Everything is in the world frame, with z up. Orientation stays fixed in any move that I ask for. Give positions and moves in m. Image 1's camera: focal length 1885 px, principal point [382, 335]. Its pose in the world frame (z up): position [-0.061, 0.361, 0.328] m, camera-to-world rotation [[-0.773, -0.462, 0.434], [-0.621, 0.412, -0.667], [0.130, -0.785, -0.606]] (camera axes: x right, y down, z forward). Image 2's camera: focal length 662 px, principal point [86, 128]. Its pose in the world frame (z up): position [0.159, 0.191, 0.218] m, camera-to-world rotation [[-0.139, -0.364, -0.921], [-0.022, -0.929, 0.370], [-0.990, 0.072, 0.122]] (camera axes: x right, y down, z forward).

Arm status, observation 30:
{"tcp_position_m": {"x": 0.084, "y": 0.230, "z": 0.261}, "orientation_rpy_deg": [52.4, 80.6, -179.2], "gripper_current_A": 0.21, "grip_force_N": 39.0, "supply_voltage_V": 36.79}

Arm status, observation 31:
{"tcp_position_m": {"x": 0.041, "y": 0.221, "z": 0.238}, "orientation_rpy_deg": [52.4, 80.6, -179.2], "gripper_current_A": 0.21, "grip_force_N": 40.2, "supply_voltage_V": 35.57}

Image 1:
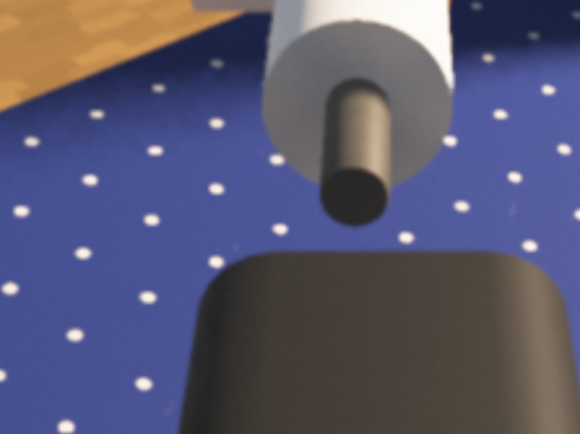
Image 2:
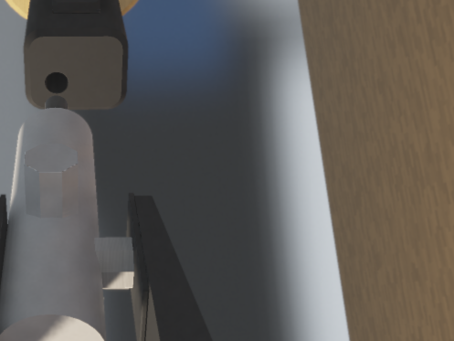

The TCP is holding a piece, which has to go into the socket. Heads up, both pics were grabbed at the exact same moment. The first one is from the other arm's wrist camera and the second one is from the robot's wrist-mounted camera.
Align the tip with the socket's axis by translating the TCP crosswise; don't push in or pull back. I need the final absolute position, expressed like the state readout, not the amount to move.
{"x": 0.037, "y": 0.218, "z": 0.239}

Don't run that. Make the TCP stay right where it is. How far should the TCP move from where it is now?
{"x": 0.000, "y": 0.000, "z": 0.000}

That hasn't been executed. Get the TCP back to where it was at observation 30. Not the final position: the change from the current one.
{"x": 0.043, "y": 0.009, "z": 0.023}

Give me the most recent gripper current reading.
0.21 A
